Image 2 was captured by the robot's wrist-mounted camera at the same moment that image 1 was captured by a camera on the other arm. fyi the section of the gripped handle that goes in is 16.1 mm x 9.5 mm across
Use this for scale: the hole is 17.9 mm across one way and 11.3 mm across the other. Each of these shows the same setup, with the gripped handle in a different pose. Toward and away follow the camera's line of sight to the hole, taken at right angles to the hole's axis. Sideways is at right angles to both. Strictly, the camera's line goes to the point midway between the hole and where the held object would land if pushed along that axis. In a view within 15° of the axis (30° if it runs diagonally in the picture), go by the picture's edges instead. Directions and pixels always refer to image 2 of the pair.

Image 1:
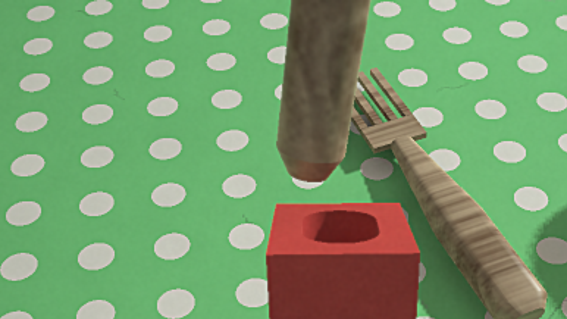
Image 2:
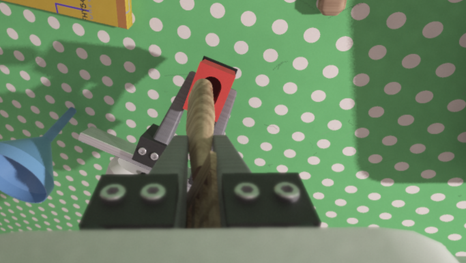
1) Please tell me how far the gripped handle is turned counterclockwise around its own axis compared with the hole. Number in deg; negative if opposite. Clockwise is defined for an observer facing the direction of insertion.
-4
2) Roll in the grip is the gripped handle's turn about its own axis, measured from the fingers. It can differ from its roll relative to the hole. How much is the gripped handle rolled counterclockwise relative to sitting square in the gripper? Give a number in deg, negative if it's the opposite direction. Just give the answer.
-25
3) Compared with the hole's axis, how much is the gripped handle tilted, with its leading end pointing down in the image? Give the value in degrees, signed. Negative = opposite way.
-12
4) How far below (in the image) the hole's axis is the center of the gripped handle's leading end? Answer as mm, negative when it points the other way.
-2.1
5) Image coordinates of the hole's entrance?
(208, 92)
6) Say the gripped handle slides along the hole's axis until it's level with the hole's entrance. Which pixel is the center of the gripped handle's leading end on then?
(201, 88)
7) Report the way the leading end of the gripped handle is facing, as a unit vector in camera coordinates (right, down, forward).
[-0.01, -0.48, 0.87]

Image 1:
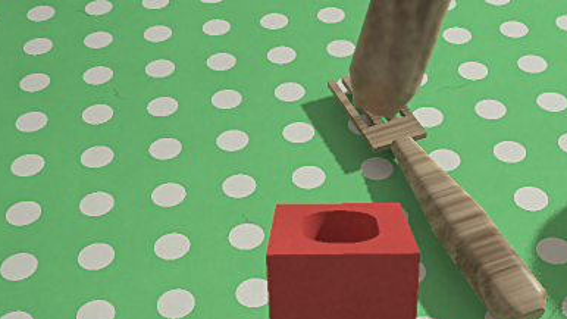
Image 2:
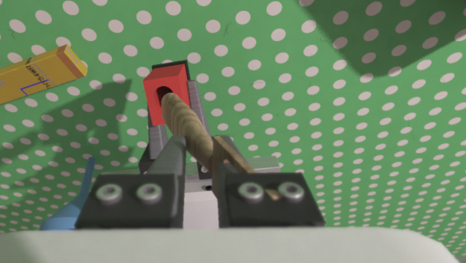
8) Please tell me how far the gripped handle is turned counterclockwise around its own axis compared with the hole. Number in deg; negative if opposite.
-11
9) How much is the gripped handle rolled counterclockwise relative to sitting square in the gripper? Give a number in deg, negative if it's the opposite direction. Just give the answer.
-1
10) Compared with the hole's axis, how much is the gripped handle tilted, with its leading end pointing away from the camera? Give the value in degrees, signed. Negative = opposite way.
+12
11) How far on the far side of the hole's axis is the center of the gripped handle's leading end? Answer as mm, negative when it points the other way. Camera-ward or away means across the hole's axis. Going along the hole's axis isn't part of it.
-3.9
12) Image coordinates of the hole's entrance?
(165, 101)
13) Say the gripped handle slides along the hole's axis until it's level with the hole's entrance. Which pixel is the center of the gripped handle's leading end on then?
(173, 98)
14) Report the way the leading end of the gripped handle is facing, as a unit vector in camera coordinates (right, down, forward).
[-0.28, -0.34, 0.90]

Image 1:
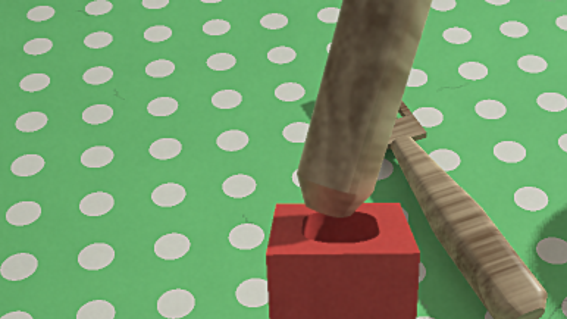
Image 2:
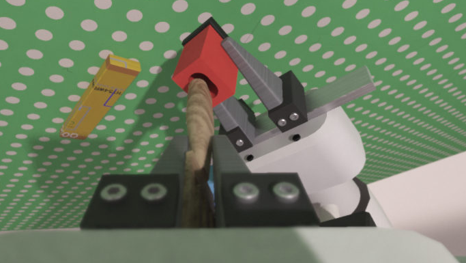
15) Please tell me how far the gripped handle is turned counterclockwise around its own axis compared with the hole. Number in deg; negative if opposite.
-20
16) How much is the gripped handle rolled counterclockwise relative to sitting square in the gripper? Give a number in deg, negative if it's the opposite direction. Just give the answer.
+21
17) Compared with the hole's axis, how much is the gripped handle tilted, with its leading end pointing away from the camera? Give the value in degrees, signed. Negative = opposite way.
+17
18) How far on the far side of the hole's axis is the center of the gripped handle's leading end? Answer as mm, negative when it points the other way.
+1.4
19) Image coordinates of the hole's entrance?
(203, 86)
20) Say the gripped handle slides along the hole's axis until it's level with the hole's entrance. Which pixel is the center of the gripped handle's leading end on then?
(200, 88)
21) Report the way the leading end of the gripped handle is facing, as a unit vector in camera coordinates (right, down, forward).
[-0.01, -0.48, 0.87]

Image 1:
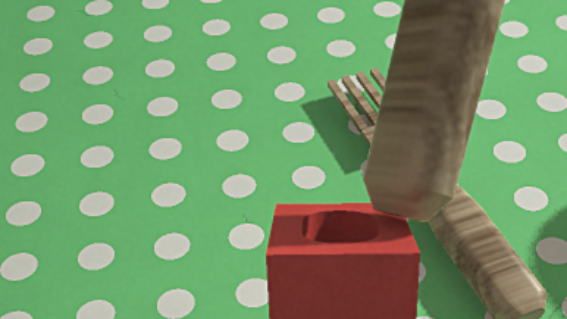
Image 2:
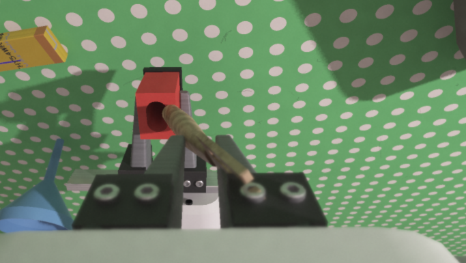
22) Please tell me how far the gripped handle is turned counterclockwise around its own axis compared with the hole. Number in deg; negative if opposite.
+30
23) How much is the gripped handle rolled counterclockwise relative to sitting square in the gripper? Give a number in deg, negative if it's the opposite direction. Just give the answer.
+32
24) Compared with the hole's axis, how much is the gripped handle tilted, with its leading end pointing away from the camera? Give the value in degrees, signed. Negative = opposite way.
+18
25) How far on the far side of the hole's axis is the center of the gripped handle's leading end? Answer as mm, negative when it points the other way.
-2.4
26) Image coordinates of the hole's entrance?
(157, 117)
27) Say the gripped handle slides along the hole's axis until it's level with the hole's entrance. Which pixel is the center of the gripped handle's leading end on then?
(173, 116)
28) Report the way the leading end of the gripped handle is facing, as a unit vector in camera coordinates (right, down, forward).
[-0.25, -0.23, 0.94]

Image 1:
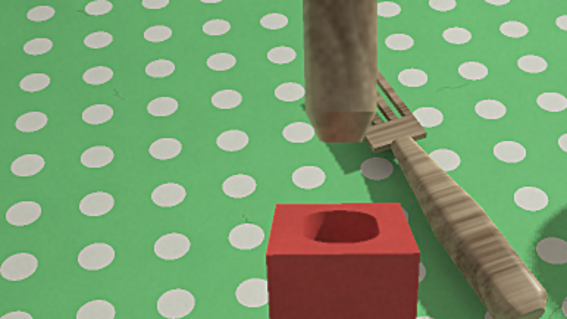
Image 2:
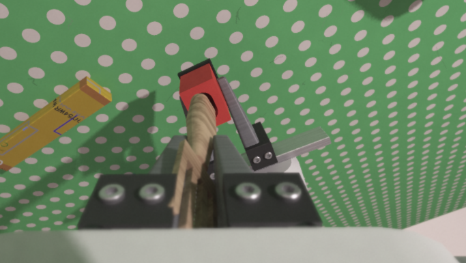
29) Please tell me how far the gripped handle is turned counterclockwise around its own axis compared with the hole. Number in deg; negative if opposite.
+6
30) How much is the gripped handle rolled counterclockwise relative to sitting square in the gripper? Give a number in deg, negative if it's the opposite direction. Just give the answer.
+30
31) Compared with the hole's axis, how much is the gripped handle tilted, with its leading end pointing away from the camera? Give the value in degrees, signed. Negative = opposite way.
+7
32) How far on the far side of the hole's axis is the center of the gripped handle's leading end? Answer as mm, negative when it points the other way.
-4.9
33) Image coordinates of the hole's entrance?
(205, 107)
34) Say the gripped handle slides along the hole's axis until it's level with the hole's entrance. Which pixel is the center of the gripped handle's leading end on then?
(202, 99)
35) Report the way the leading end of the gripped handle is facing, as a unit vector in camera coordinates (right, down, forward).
[0.02, -0.34, 0.94]
